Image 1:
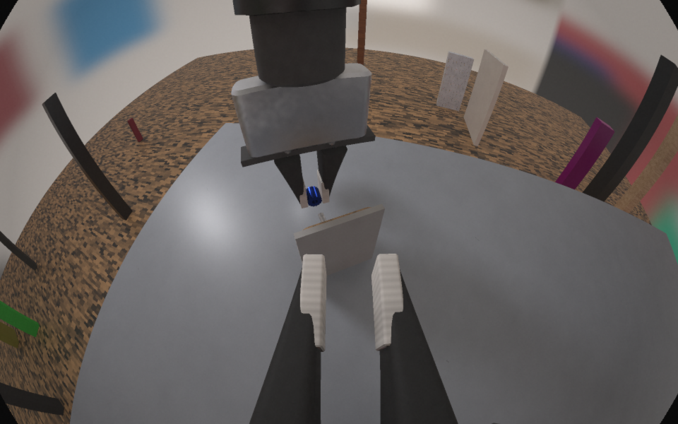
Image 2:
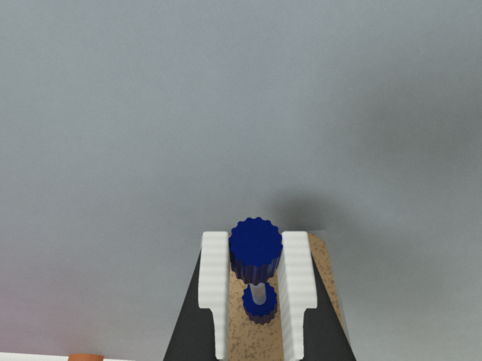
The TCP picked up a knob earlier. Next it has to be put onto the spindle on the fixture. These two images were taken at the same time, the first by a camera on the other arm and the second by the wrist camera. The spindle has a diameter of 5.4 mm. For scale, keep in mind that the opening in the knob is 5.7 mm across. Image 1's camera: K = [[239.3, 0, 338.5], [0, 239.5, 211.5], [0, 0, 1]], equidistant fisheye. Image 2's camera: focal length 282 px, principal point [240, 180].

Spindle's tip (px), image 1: [320, 214]
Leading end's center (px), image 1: [314, 201]
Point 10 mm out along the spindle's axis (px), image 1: [317, 206]
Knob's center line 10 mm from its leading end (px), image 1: [312, 194]
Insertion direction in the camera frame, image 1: [0.39, 0.73, -0.56]
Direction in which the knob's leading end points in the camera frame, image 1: [0.29, 0.77, -0.57]
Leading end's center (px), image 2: [253, 261]
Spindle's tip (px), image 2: [256, 280]
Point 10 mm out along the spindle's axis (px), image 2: [254, 269]
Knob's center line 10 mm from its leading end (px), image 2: [255, 247]
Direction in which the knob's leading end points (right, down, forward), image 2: [0.00, 0.62, 0.79]
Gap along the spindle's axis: 16.6 mm
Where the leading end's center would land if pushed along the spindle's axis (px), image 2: [256, 280]
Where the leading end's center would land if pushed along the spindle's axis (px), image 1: [320, 214]

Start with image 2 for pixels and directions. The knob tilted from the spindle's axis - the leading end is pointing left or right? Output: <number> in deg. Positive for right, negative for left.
-5.8

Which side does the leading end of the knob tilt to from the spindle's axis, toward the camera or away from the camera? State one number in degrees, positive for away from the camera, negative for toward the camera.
1.4
